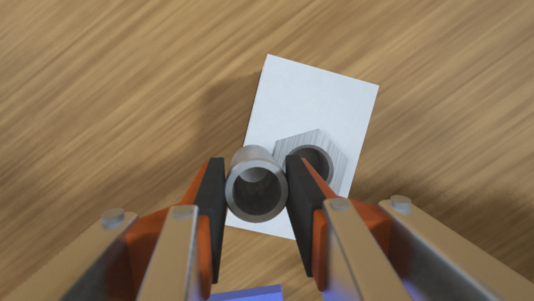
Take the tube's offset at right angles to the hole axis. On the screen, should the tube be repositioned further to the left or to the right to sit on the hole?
It should be repositioned further to the right.
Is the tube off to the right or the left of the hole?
It's off to the left.
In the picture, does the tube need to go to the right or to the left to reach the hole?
It needs to go to the right.
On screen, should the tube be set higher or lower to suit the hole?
lower
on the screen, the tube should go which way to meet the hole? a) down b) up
a
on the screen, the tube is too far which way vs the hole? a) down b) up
b
